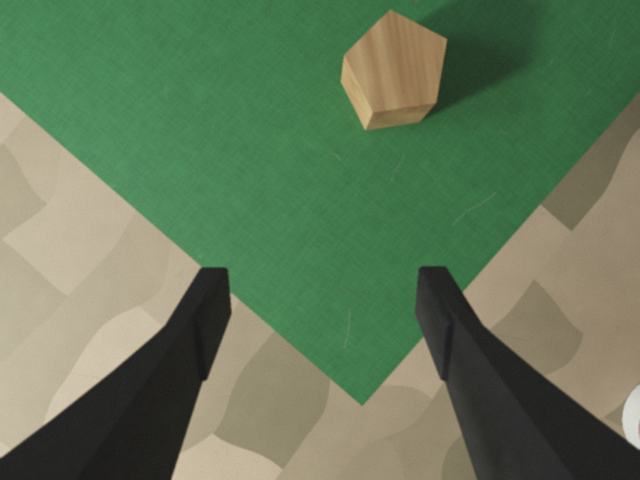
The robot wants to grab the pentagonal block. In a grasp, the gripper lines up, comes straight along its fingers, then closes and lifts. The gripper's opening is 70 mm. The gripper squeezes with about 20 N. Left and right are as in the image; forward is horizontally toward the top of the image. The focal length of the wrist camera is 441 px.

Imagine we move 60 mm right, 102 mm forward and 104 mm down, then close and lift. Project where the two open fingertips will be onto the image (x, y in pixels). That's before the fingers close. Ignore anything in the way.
(363, 101) and (479, 101)

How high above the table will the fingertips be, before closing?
25 mm

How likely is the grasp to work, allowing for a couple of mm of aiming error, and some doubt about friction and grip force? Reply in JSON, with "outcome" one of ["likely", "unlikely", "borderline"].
{"outcome": "unlikely"}

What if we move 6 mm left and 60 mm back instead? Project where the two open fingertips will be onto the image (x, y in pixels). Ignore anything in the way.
(215, 449) and (399, 449)

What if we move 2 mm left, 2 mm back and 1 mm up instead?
(224, 298) and (410, 297)

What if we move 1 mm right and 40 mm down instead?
(250, 280) and (400, 279)

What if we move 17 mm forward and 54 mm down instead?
(253, 243) and (393, 243)

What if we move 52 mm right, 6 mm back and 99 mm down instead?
(352, 278) and (468, 278)

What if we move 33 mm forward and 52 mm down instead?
(252, 211) and (394, 211)

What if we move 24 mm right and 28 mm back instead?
(293, 365) and (478, 365)

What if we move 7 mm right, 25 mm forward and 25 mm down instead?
(257, 226) and (419, 226)
